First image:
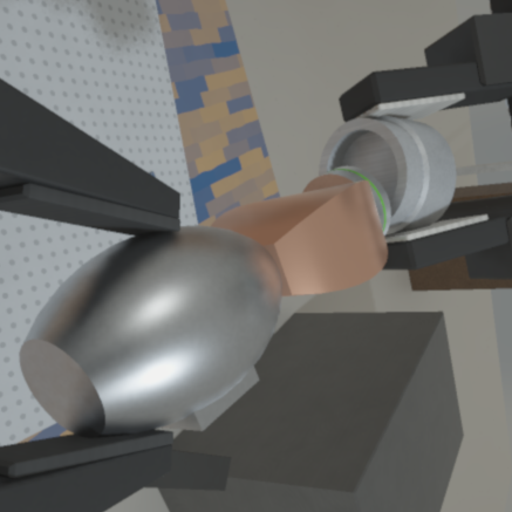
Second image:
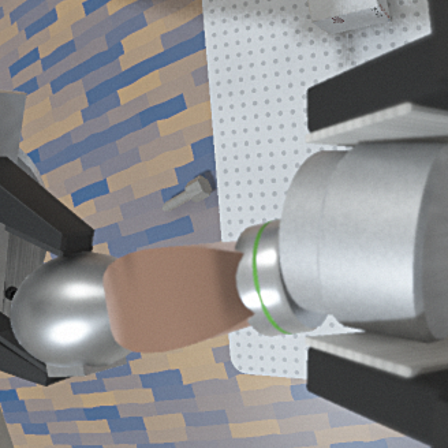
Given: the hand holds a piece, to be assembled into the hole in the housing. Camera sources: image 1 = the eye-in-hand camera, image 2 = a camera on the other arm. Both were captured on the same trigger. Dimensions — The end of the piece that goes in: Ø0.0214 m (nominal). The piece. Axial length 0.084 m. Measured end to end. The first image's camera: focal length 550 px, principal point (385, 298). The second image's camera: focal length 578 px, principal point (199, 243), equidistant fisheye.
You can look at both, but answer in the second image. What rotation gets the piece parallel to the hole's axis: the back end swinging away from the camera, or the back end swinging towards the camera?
Away

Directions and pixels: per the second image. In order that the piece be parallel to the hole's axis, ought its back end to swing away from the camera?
Yes

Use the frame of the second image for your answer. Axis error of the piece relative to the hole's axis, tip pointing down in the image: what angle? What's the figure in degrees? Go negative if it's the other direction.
-17

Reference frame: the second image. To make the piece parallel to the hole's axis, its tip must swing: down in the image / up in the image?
Down

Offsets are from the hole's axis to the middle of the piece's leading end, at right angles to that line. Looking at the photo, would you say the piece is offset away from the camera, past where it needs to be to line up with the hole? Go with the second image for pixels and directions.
Yes

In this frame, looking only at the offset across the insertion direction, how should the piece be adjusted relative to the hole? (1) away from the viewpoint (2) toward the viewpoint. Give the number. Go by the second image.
2

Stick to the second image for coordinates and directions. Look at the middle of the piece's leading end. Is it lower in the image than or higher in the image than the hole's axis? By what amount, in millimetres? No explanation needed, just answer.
Lower, 8 mm

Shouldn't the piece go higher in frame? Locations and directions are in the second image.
Yes
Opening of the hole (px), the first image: (360, 175)
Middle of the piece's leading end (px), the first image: (354, 207)
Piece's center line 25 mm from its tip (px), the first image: (301, 240)
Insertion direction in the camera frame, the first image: [0.56, -0.16, 0.81]
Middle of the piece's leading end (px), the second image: (307, 272)
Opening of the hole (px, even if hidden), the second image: (325, 231)
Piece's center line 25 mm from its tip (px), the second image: (199, 291)
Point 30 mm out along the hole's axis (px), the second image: (199, 218)
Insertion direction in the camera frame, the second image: [0.73, 0.10, -0.67]
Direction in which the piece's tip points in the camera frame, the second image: [0.78, -0.18, -0.60]
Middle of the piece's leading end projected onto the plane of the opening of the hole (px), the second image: (324, 275)
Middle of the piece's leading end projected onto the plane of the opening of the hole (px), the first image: (362, 206)
